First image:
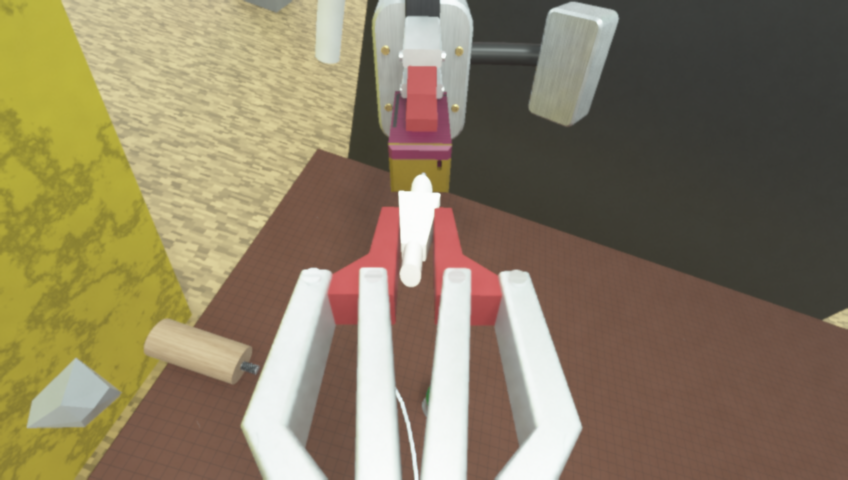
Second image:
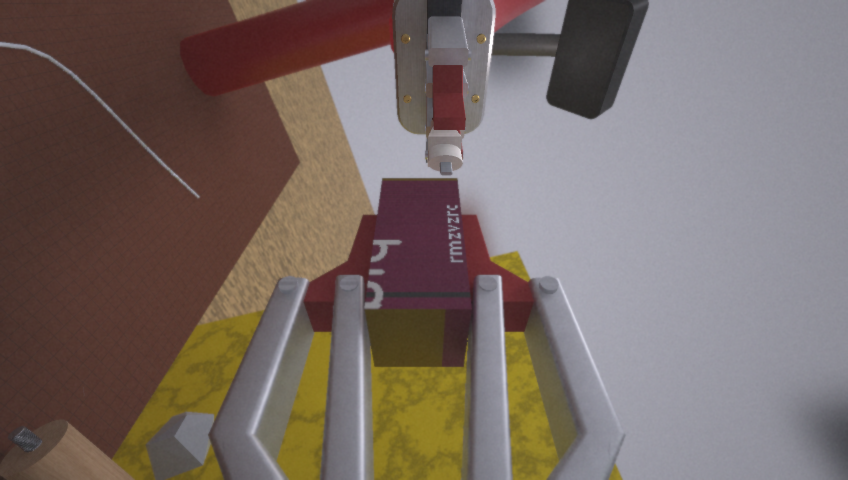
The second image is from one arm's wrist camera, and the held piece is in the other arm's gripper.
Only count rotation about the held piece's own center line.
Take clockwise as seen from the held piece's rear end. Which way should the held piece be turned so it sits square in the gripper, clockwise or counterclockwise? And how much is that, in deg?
0 deg
